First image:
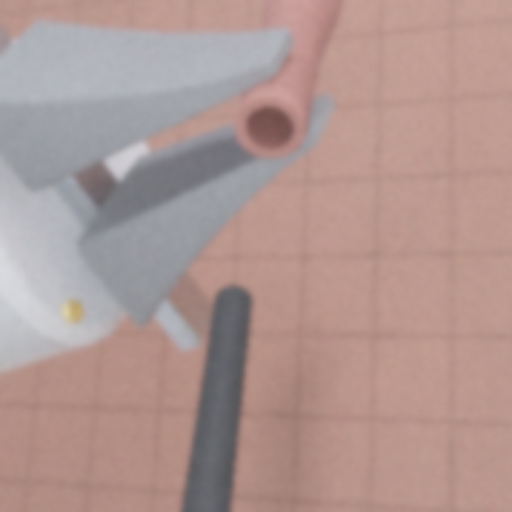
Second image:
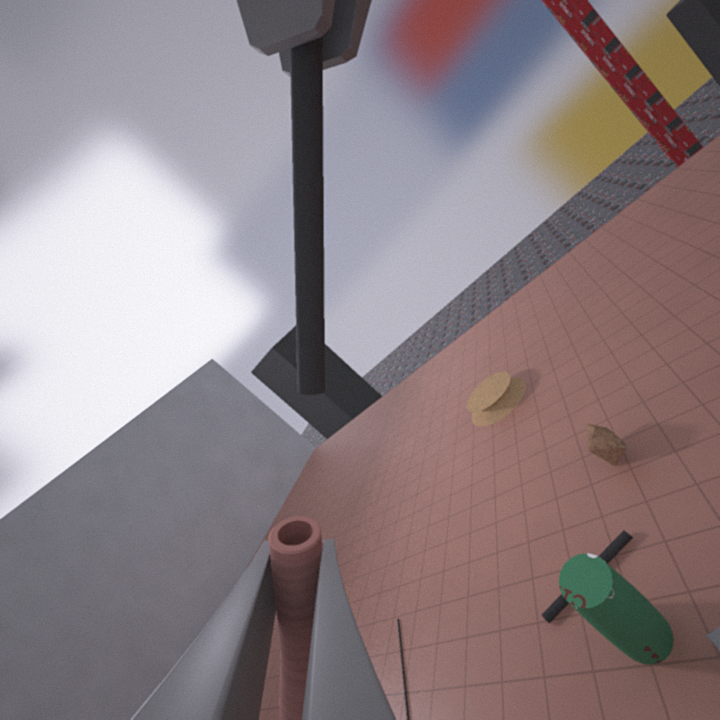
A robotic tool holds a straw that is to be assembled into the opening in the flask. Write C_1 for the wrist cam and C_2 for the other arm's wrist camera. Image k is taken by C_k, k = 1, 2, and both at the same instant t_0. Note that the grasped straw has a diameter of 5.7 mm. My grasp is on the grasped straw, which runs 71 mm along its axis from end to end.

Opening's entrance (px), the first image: (269, 128)
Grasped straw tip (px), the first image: (233, 300)
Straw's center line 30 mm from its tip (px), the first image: (213, 453)
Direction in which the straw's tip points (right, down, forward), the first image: [-0.01, -0.44, 0.90]
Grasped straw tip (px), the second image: (311, 391)
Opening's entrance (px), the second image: (295, 532)
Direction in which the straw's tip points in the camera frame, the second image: [-0.01, 0.98, 0.20]
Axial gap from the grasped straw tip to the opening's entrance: 38.4 mm
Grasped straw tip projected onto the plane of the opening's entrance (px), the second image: (321, 547)
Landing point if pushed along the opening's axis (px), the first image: (267, 169)

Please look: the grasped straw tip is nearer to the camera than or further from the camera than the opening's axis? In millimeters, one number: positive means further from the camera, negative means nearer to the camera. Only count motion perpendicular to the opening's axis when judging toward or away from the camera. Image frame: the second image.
-6.1

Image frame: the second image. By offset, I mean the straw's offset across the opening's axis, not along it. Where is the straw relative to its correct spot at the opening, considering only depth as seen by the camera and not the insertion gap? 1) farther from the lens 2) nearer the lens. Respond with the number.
2

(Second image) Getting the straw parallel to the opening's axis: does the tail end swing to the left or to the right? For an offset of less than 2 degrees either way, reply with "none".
Left

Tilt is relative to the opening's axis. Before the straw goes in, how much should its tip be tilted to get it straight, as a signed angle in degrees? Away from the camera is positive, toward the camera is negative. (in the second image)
+3°

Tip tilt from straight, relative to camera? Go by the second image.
3° toward the camera.

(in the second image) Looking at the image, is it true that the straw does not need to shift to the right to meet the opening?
Yes

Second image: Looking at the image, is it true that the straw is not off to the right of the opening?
No
